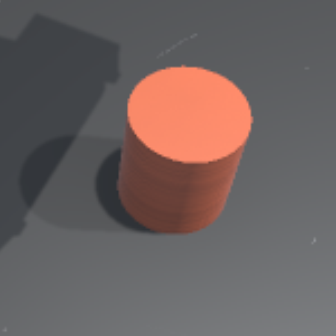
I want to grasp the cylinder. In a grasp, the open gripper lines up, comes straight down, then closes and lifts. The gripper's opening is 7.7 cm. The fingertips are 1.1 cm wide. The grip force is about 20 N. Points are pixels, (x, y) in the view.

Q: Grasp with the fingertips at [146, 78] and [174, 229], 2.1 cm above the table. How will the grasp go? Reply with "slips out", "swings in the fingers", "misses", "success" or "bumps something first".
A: success
